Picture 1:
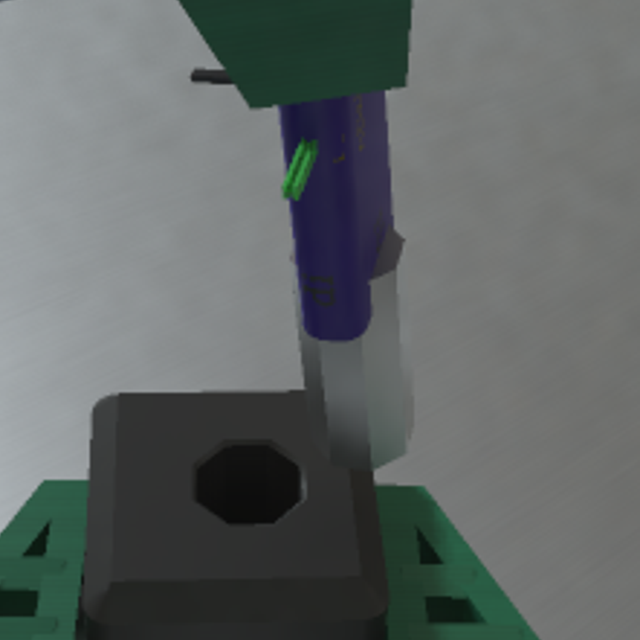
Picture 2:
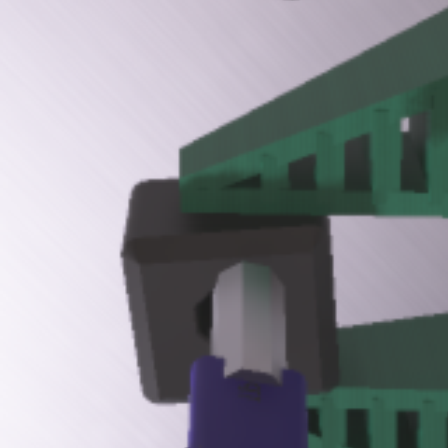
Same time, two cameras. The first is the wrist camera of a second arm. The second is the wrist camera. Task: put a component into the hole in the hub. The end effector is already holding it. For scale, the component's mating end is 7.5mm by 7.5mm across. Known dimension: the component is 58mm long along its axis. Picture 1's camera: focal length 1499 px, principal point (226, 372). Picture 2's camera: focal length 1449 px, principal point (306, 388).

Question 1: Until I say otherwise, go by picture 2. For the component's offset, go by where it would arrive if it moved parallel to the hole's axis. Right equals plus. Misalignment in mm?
2 mm

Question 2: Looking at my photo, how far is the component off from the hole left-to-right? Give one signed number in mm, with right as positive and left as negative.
+2 mm

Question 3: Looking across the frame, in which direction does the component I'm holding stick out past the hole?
To the right.

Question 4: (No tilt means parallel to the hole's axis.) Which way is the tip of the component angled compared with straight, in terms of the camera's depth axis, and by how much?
Toward the camera, 7.3°

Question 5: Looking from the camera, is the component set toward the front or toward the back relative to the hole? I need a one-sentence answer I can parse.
It is set toward the front.

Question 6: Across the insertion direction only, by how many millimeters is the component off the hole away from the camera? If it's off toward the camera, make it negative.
-9 mm

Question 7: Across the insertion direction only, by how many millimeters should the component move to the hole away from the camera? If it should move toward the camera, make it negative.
+9 mm
